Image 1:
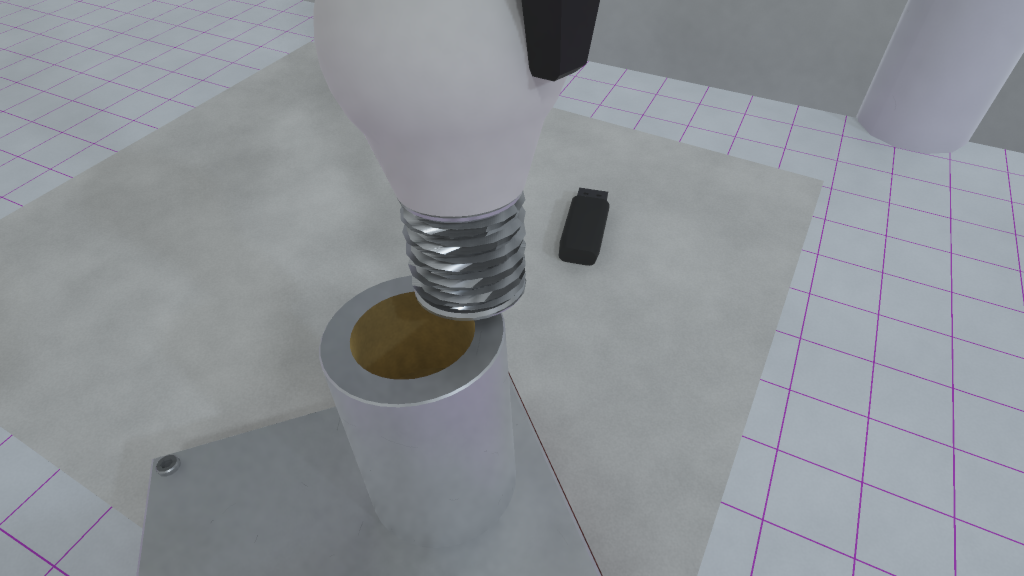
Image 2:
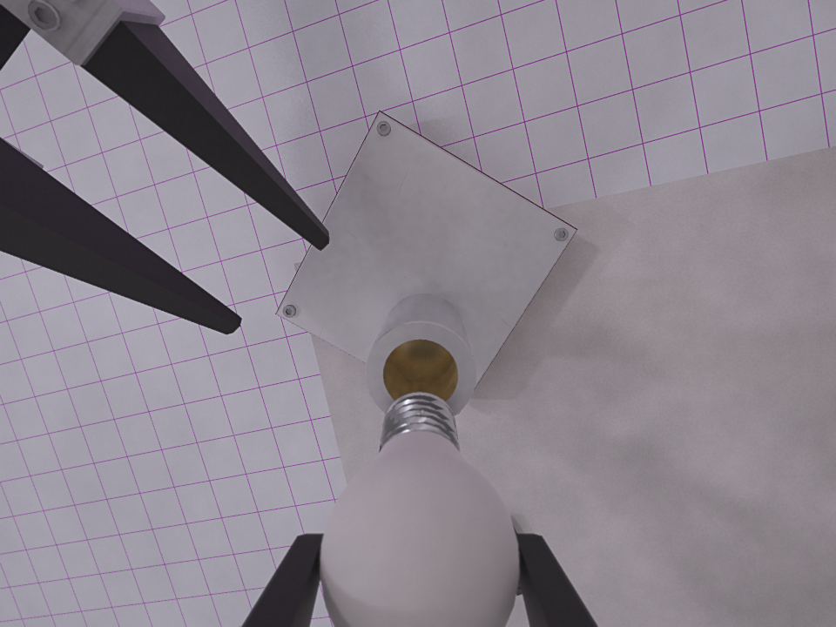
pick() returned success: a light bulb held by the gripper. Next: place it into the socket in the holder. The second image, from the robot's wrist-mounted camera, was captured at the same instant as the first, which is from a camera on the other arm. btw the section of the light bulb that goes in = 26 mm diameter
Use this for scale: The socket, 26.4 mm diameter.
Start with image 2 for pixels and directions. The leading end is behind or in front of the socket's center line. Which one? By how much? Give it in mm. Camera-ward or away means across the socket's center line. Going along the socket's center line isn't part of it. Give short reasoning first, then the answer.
Image 2: leading end at x=419, y=422, socket at x=420, y=375
Image 1: leading end at x=470, y=287, socket at x=412, y=331
Let g be the gap along the axis, d the offset away from image 2's camera, and s the offset to the right in image 2
s ≈ 0.8 mm
In image 2 it looks 16.4 mm out along the axis: 0.37 g + 0.93 d - 0.01 s = 16.4
In image 1 it looks 7.0 mm out along the axis: 0.73 g + 0.34 d + 0.6 s = 7.0
Solving: g = 0.9 mm, d = 17.3 mm
Answer: Behind, 17.3 mm
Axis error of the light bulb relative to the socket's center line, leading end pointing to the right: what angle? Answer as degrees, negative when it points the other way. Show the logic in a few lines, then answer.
Leading end at x=419, y=422
50 mm back along its center line: x=419, y=536
If it were straight, that would be at x=412, y=527
The difference has a component of 7.6 px to the right
At about 4.27 px/mm, that's 7.6 / 4.27 = 1.8 mm
Its tail end leans asin(1.8 / 50) = 2° that way, so its leading end points to the left
Answer: -2
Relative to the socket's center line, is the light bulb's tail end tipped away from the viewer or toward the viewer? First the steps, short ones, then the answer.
If it were straight, the light bulb would be seen about 28° from end-on
It's seen about 31° from end-on
Its tail end leans 31 - 28 = 3° away from the viewer, so its leading end points toward the viewer
Answer: Away
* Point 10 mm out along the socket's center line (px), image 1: x=405, y=296
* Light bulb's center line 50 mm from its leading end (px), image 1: x=448, y=60
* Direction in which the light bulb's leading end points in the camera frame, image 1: [0.04, 0.80, 0.60]
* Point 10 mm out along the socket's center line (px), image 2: x=419, y=387
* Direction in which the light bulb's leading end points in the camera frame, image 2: [0.00, -0.24, 0.97]
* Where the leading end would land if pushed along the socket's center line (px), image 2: x=419, y=421
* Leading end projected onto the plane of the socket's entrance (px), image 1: x=470, y=290
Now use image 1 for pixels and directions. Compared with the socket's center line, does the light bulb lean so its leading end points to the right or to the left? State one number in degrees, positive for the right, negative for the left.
-1
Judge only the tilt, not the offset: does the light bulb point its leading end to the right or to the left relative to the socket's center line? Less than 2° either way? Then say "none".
none
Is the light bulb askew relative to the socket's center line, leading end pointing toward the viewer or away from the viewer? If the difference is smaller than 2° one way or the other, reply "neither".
Toward
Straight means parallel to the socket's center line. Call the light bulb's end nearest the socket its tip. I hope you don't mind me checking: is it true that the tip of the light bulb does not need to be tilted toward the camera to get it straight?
Yes
